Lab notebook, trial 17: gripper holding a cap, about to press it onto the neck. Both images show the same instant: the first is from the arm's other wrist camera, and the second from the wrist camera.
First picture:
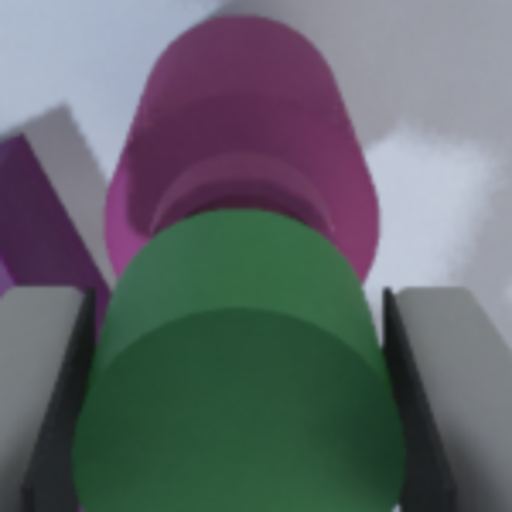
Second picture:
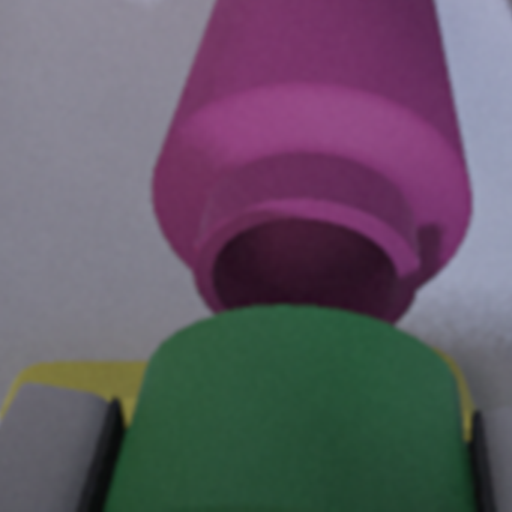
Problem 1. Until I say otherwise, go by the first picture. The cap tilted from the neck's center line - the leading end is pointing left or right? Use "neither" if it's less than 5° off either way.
neither
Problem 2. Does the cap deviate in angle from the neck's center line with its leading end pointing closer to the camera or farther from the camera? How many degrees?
0°
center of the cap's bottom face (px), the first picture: (238, 334)
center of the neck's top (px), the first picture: (242, 269)
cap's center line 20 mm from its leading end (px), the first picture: (238, 437)
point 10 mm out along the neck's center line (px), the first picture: (242, 304)
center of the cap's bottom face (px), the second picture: (300, 402)
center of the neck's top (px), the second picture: (304, 284)
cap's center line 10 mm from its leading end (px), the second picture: (295, 475)
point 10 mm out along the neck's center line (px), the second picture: (300, 341)
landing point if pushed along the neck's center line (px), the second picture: (309, 288)
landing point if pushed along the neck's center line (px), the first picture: (238, 264)
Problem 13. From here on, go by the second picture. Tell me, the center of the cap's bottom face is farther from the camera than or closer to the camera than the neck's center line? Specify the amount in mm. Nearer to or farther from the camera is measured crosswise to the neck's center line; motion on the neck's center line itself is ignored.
farther, 1 mm
